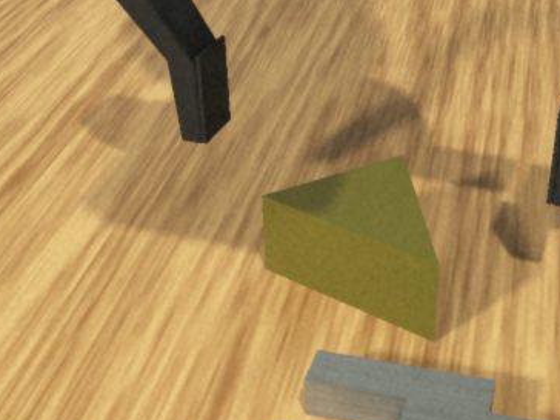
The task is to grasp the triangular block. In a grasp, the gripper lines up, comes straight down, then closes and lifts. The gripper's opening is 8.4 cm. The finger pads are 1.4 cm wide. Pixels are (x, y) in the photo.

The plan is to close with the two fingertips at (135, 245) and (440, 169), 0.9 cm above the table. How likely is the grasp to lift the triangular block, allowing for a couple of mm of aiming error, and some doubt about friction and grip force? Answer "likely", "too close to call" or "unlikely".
too close to call
